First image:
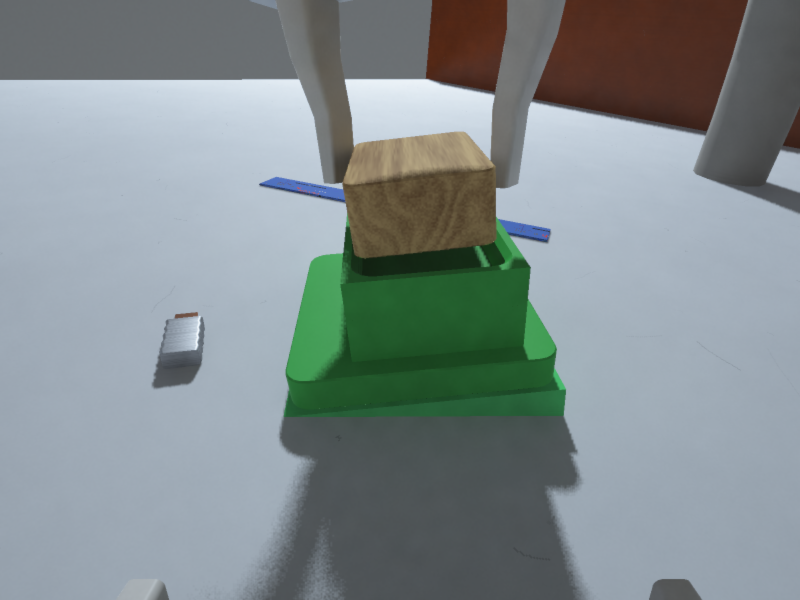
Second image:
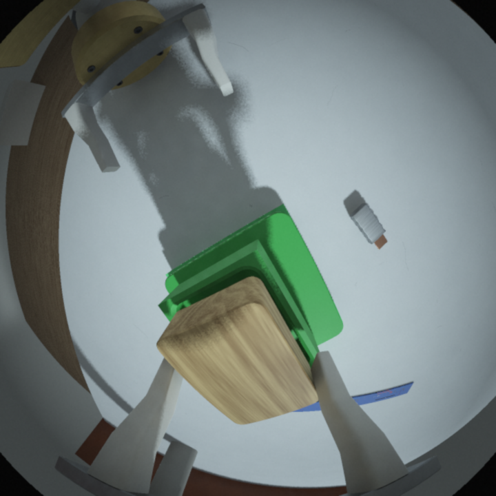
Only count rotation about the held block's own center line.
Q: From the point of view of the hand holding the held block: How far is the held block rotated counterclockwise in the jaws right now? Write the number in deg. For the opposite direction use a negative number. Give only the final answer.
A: 29
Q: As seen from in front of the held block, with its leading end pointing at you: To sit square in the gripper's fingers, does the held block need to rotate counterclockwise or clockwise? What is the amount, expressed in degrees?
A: Counterclockwise, 29 degrees
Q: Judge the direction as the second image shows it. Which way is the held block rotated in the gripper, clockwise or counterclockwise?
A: Counterclockwise
